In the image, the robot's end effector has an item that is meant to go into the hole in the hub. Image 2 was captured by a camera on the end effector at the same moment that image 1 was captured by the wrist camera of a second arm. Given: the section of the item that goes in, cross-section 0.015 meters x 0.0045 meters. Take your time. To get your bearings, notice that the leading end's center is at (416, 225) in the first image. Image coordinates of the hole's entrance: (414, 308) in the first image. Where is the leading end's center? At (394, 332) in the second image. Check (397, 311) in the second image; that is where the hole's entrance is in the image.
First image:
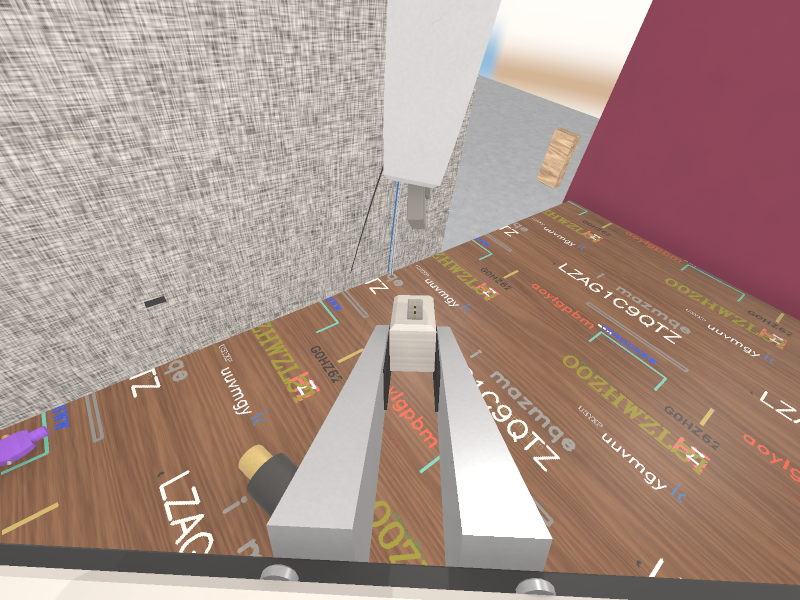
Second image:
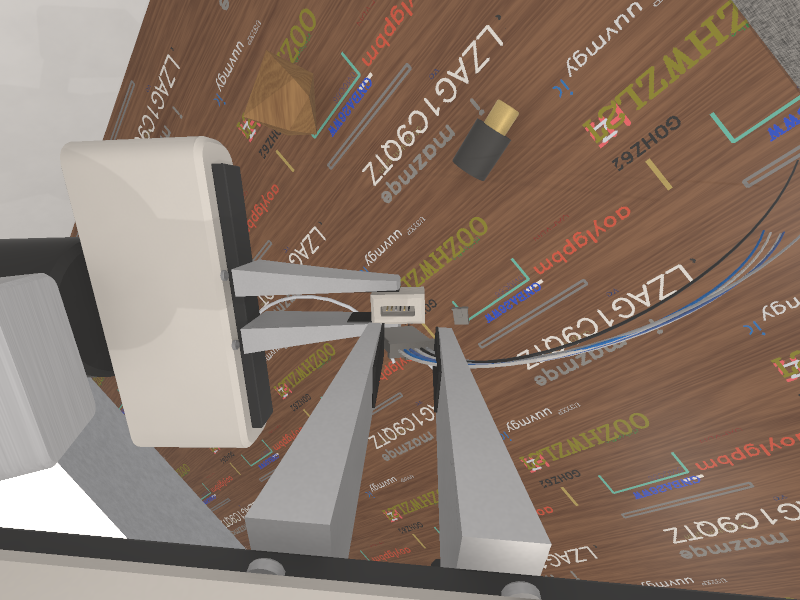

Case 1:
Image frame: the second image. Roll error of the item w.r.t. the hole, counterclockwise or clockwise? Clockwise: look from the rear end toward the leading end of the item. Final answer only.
Clockwise

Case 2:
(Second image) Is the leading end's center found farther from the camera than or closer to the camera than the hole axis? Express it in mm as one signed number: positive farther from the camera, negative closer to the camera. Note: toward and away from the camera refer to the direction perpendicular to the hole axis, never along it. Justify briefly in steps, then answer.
The second image: leading end at (394, 332), hole at (397, 311)
The first image: leading end at (416, 225), hole at (414, 308)
Let g be the gap along the axis, d the offset away from the second image's camera, and s the offset to the right in the second image
s ≈ 0.1 mm
In the second image it looks 8.1 mm out along the axis: 0.3 g + 0.96 d = 8.1
In the first image it looks 24.7 mm out along the axis: 0.9 g - 0.09 d + 0.43 s = 24.7
Solving: g = 27.4 mm, d = -0.1 mm
Answer: -0.1

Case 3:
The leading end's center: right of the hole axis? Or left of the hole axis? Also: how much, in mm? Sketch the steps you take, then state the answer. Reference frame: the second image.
Leading end at (394, 332), hole at (397, 311)
Gap along the axis ≈ 27.4 mm
Pushed straight in, it lands at (397, 311)
Its miss has a component of 0.2 px right
Scale that way ≈ 2.22 px/mm
Offset = 0.2 / 2.22 = 0.1 mm
Answer: 0.1 mm right

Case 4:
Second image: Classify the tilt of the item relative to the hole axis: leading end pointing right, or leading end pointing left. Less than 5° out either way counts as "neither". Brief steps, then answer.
Leading end at (394, 332)
10 mm back along its center line: (403, 341)
If it were straight, that would be at (392, 342)
The difference has a component of 11.2 px right
At about 2.83 px/mm, that's 11.2 / 2.83 = 4.0 mm
Its rear end leans asin(4.0 / 10) = 24° that way, so its leading end points left
Answer: Left

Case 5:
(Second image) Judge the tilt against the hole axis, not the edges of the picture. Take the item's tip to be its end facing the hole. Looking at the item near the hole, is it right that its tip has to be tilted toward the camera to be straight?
Yes

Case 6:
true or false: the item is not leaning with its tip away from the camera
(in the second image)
false
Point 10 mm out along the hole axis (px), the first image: (415, 280)
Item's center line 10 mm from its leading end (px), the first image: (417, 191)
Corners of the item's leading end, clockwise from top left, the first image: (406, 219), (422, 219), (425, 229), (411, 229)
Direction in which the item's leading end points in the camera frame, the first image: [-0.02, 1.00, 0.01]
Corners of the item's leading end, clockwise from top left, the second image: (375, 328), (412, 325), (411, 336), (374, 339)
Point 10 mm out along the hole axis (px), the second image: (396, 318)
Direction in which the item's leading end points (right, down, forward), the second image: [-0.36, -0.23, 0.90]
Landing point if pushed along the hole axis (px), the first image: (414, 308)
